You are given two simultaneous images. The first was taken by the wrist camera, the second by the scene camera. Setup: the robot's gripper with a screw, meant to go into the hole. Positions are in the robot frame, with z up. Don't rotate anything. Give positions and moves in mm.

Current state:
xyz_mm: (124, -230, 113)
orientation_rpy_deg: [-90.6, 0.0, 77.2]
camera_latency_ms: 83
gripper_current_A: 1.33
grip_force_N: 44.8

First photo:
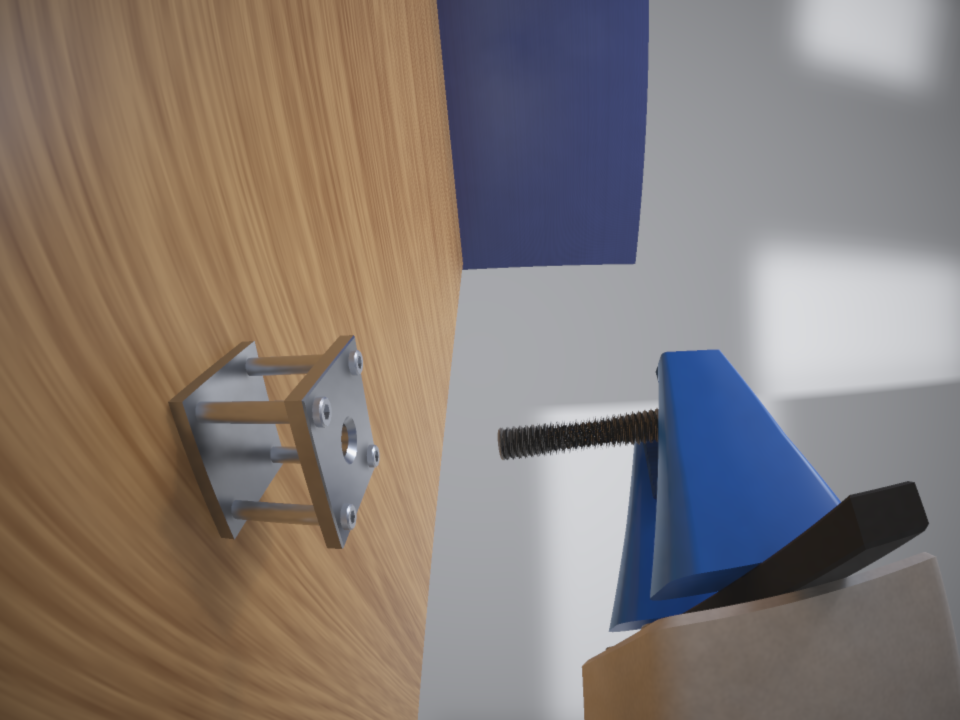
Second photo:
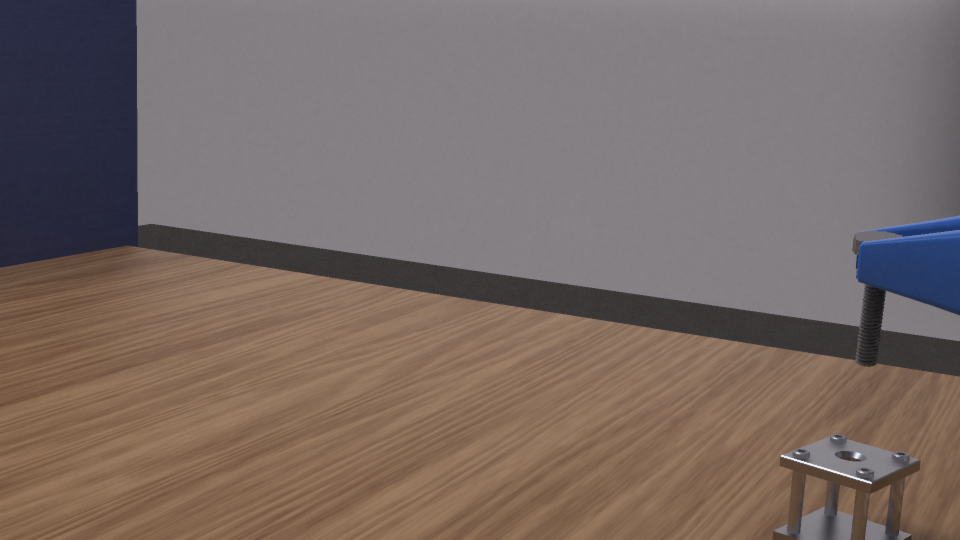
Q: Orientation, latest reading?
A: [-90.6, 0.0, 77.2]
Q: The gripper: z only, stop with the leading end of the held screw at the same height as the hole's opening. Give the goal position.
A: (124, -230, 76)
